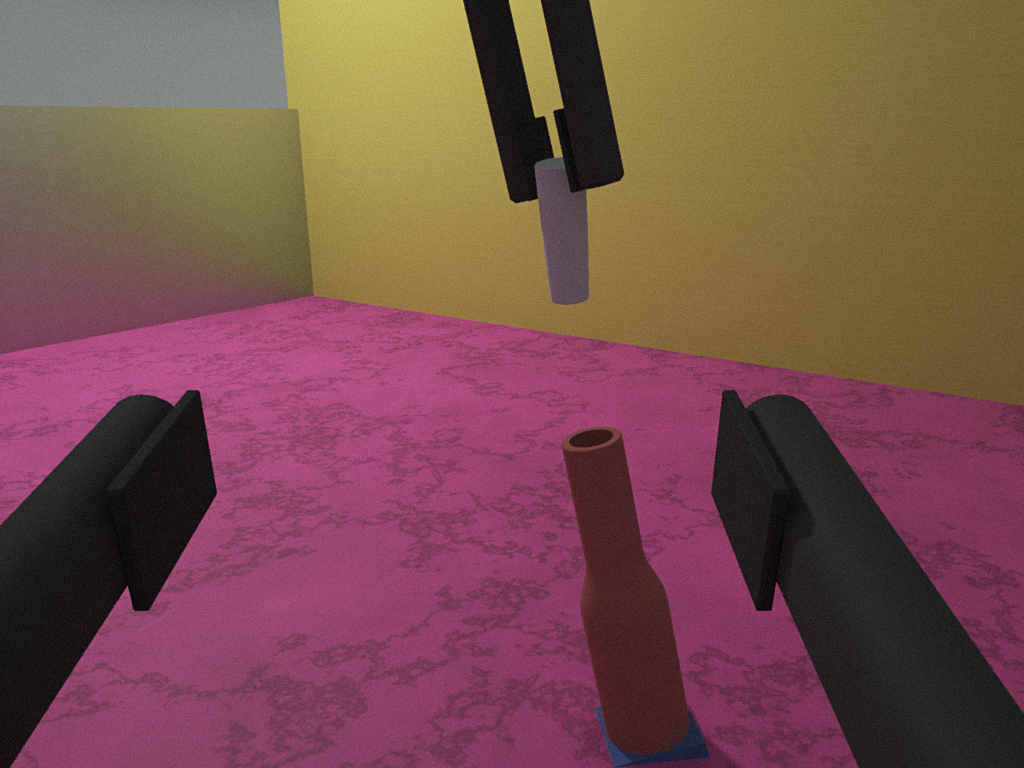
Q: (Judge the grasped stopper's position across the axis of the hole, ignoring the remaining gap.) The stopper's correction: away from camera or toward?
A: Toward the camera.

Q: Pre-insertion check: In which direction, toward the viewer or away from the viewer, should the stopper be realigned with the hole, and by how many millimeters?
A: Toward the viewer, 4 mm

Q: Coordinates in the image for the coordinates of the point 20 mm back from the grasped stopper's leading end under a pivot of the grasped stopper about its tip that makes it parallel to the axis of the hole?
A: (557, 233)

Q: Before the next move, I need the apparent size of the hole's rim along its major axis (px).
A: 45 px

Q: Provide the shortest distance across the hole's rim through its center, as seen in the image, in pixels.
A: 17 px

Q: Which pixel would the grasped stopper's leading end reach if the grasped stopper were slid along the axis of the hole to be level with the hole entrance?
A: (596, 432)

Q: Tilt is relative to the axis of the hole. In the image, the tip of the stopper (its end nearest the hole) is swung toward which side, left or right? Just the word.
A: left

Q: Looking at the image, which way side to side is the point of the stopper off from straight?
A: Left

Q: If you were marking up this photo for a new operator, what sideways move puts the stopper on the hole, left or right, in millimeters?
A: Left, 2 mm

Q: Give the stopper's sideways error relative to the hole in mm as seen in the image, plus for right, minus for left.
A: +2 mm

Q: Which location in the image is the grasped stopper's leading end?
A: (569, 297)

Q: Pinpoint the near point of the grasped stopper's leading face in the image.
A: (570, 304)

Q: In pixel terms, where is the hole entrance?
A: (591, 438)

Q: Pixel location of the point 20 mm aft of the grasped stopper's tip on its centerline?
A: (565, 235)

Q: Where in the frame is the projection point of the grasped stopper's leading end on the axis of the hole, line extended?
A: (564, 301)

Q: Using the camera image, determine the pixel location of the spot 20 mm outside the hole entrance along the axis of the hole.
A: (579, 379)

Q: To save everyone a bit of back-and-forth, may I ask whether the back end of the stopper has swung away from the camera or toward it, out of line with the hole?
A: Toward

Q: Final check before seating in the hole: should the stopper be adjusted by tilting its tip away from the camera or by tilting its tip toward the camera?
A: It should be adjusted by tilting its tip 9.4° toward the camera.

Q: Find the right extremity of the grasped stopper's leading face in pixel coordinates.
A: (589, 295)

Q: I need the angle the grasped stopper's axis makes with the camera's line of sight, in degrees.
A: 68.6°

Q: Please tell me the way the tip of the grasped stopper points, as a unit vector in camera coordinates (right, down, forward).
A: [0.10, 0.89, 0.45]
